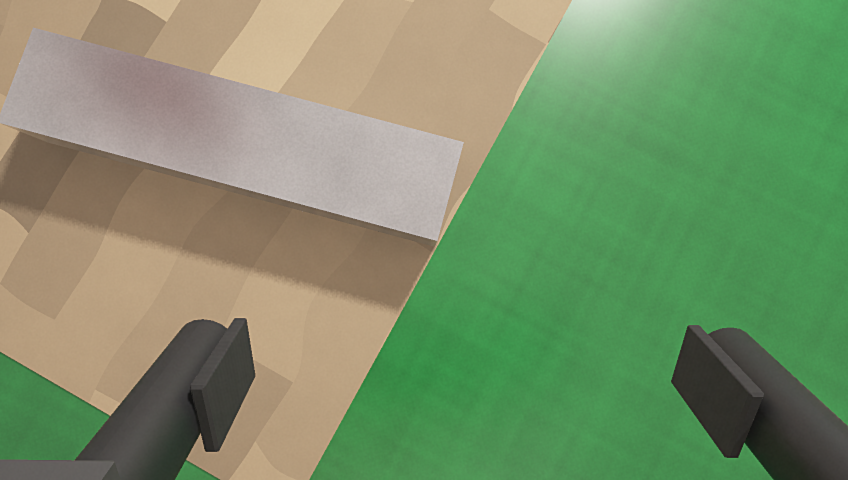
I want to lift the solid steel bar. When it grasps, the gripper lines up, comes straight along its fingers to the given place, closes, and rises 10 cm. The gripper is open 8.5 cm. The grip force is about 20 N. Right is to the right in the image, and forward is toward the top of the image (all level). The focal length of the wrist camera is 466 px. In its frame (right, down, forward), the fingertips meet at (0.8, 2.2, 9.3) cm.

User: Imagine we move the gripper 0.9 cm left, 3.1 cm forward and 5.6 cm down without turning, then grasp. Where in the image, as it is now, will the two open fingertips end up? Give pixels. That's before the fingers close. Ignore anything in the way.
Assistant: (288, 229) and (549, 234)

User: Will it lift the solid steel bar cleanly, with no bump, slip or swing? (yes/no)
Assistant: no
